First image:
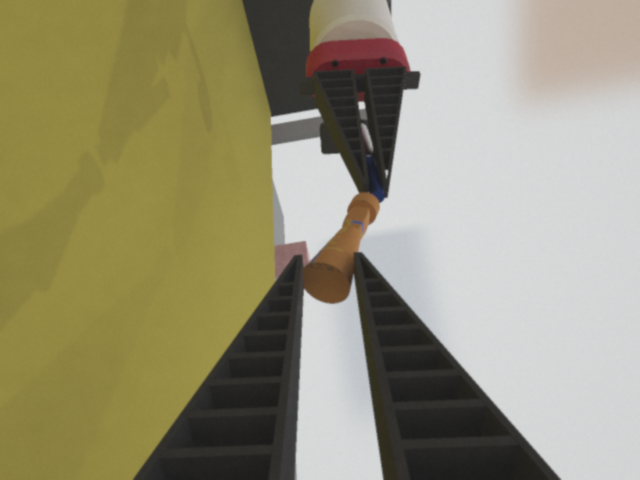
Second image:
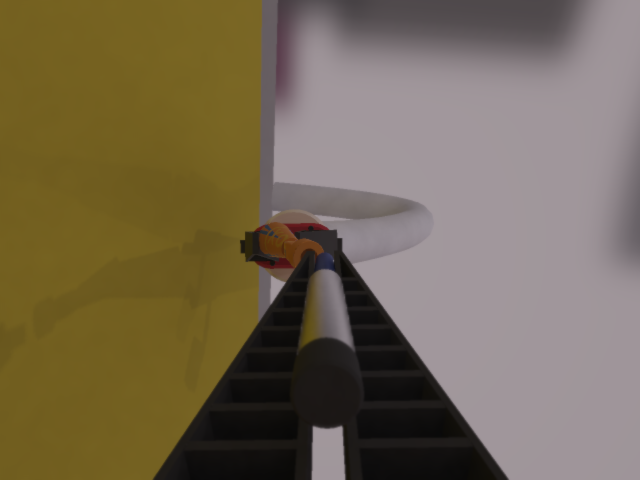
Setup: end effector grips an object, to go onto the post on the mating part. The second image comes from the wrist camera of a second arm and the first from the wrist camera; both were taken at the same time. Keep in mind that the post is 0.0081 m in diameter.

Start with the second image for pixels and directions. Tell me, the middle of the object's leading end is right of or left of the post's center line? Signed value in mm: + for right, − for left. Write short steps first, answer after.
Leading end at (309,257), post at (324,261)
Gap along the axis ≈ 7.0 mm
Pushed straight on, it lands at (308,260)
Its miss has a component of 16.1 px left
Scale that way ≈ 2.23 px/mm
Offset = 16.1 / 2.23 = 7.2 mm
So: -7.2
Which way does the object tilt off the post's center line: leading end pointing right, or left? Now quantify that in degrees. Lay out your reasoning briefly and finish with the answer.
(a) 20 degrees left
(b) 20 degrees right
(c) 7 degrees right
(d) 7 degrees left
Leading end at (309,257)
50 mm back along its center line: (281,243)
If it were straight, that would be at (312,242)
The difference has a component of 30.0 px left
At about 1.71 px/mm, that's 30.0 / 1.71 = 17.5 mm
Its rear end leans asin(17.5 / 50) = 20° that way, so its leading end points right
So: b
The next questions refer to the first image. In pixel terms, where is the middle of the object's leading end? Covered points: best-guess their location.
(365,205)
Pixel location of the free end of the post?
(377,197)
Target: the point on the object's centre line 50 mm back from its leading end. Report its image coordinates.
(336,260)
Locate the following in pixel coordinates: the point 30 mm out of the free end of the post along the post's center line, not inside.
(385,227)
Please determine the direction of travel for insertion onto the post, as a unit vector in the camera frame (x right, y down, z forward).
[-0.01, -0.56, 0.83]
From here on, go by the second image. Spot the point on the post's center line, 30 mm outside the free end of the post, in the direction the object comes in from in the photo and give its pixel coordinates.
(324,250)
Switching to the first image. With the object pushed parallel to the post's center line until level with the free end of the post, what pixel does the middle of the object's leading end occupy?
(364,198)
